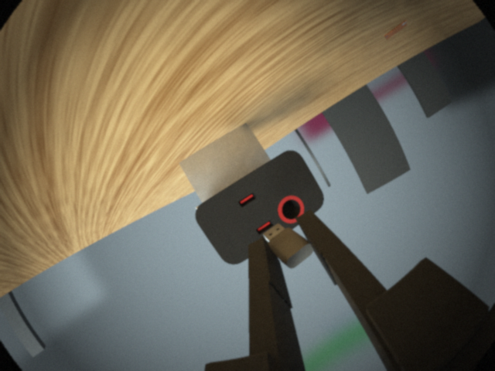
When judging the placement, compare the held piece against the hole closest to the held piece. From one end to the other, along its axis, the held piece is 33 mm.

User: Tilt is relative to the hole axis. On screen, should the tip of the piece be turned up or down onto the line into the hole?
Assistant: down
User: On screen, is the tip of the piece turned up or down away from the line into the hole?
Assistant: up
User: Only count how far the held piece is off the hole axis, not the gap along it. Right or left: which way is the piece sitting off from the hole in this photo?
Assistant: right
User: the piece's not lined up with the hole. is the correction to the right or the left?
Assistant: to the left
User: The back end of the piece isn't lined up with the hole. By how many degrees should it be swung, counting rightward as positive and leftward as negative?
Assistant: -12°
